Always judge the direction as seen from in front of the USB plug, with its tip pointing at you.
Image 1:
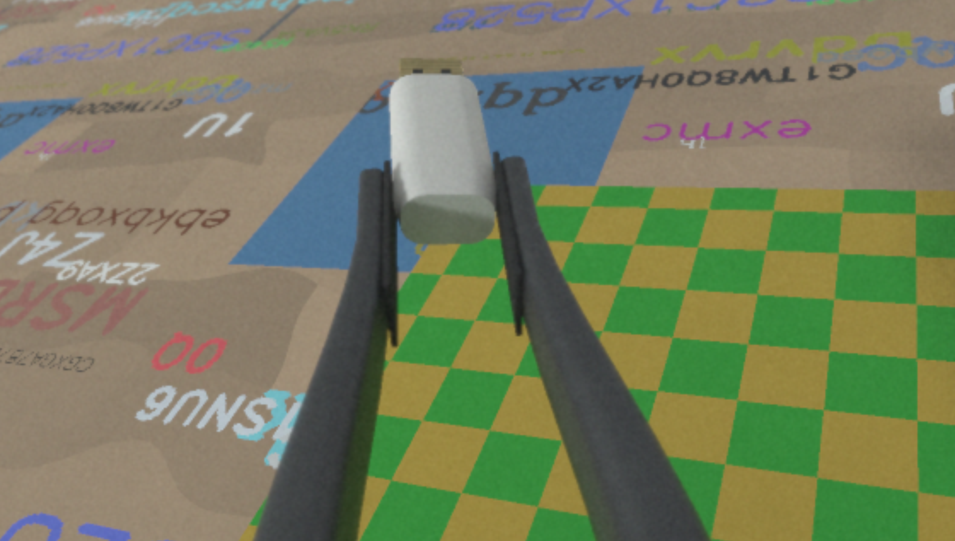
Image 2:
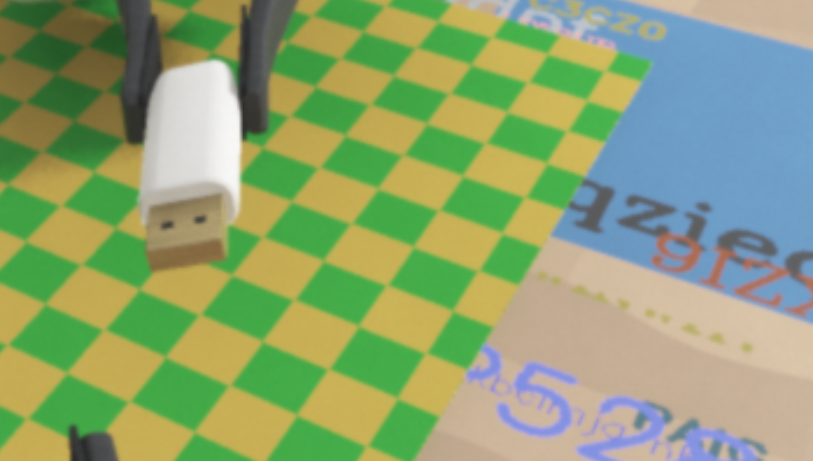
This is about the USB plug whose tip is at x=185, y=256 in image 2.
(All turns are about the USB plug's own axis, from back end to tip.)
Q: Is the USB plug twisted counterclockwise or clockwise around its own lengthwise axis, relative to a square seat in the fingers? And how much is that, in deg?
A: counterclockwise, 6.5°

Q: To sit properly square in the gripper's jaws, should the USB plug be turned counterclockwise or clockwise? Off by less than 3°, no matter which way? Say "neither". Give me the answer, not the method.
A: clockwise

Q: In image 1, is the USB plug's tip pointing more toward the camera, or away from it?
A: away
